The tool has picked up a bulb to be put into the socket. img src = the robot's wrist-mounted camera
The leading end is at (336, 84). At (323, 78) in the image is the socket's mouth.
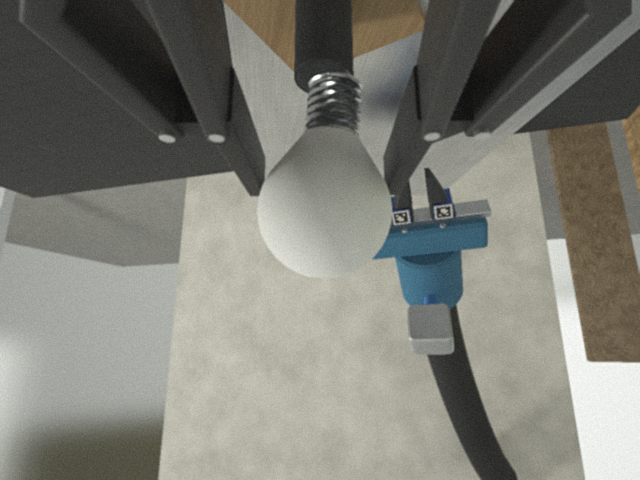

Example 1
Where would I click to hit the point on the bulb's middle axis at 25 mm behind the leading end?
(331, 136)
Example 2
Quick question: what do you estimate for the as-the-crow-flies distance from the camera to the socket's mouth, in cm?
20.3 cm
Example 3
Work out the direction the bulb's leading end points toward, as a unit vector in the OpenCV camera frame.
[0.09, -0.99, 0.11]
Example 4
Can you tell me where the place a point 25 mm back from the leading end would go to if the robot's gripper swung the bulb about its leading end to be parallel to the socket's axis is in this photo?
(336, 132)
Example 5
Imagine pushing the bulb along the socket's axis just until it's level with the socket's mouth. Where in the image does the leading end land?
(335, 67)
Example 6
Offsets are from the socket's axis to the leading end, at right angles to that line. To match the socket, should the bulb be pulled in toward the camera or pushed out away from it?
Pushed out
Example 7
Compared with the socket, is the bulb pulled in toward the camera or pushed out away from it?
Pulled in
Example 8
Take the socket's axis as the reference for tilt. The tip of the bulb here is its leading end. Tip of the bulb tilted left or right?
Right
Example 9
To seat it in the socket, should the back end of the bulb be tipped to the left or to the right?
right
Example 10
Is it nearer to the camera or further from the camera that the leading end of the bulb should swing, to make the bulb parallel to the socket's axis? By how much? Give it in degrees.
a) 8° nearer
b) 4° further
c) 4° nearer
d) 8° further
d
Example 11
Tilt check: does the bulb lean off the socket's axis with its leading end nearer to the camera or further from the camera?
nearer
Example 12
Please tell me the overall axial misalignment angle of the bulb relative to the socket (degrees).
10
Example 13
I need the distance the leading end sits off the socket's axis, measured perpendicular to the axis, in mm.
10
